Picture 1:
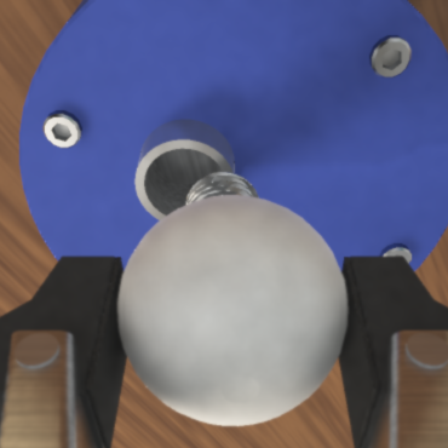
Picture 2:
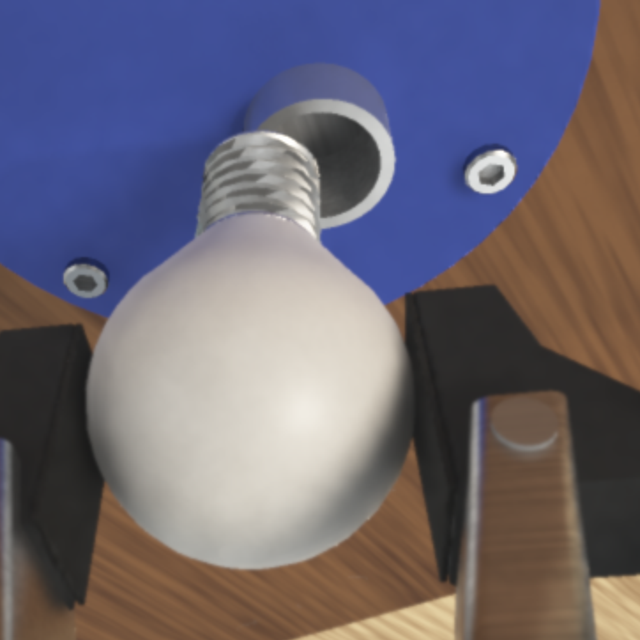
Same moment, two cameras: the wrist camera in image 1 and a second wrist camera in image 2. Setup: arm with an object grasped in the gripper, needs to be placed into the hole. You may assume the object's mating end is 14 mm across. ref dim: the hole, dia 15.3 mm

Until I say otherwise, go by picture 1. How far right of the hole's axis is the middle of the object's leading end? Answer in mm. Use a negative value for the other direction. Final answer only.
6.9
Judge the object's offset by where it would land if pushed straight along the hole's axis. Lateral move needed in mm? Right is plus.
-6.9 mm
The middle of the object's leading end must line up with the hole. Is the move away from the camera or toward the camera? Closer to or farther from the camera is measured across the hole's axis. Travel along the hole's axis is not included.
toward
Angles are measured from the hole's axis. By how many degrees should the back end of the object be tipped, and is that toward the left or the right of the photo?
2°, toward the left.
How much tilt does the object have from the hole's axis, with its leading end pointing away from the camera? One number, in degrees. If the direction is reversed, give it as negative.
7
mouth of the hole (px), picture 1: [185, 186]
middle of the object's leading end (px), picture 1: [222, 205]
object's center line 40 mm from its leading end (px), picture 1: [236, 348]
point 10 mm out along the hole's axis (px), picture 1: [182, 216]
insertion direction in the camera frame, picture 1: [-0.02, -0.65, 0.76]
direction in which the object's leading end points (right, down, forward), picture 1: [-0.06, -0.56, 0.82]
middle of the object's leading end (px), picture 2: [261, 174]
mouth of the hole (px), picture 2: [318, 168]
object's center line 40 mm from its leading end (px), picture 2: [247, 477]
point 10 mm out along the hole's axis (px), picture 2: [322, 218]
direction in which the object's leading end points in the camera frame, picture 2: [0.04, -0.80, 0.59]
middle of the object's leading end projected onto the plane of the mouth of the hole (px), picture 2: [261, 158]
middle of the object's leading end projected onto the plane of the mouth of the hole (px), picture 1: [222, 196]
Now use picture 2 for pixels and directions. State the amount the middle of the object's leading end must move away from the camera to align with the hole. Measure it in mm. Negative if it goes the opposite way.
1.8
